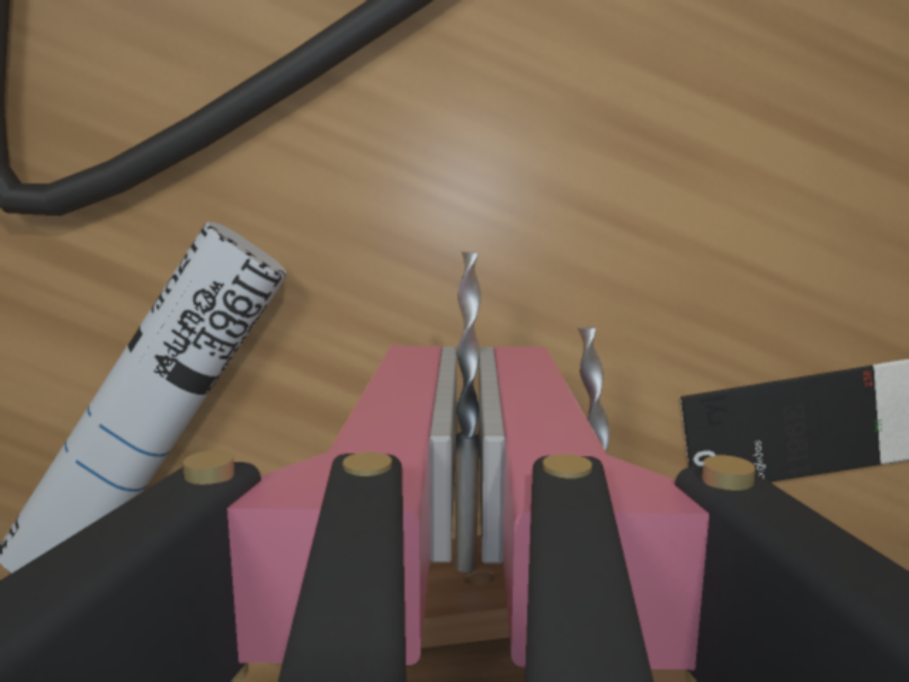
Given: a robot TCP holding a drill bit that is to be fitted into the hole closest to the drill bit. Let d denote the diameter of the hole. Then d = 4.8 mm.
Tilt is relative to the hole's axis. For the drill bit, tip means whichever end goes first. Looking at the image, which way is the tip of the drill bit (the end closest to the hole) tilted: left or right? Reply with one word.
left
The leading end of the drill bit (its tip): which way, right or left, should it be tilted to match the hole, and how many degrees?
Right, 8.6°
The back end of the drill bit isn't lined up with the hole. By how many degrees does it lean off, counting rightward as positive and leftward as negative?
+8.6°
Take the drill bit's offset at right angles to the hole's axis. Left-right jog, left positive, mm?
-2.2 mm
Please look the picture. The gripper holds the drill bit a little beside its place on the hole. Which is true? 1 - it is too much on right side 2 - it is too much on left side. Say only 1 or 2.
2
